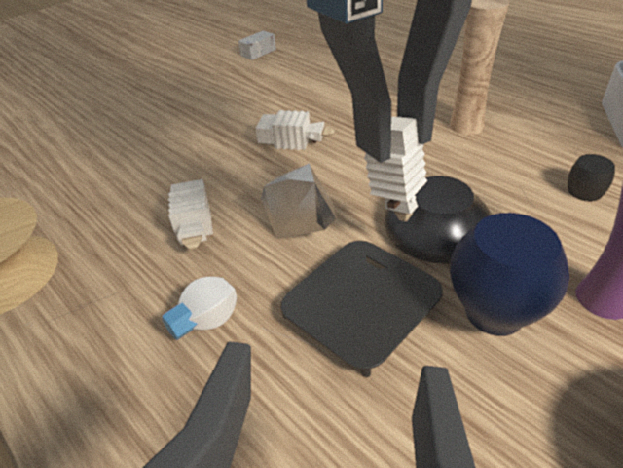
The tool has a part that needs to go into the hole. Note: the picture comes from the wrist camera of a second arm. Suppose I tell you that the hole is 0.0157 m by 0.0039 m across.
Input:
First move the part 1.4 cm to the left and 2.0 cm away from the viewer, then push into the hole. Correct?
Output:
No. That move goes the wrong way. Tilt the part's top 10° to the right and 6° toward the viewer, pivoting on its tip. Turn it 6° clockwise, as seen from its top. Shift the part 1.4 cm to the left and 2.0 cm toward the viewer. Then slide it straight in.
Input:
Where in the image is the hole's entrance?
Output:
[374, 262]
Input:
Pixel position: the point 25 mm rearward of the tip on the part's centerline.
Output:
[397, 182]
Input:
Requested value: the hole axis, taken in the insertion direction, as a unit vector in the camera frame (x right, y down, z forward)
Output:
[0.06, 0.74, 0.67]
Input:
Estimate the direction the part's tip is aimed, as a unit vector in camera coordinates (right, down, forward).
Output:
[0.21, 0.80, 0.56]
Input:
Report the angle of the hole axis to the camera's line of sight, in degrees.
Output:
44
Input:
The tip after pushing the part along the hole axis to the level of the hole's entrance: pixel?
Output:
[400, 240]
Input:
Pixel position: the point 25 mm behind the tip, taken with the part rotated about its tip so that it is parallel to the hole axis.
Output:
[405, 185]
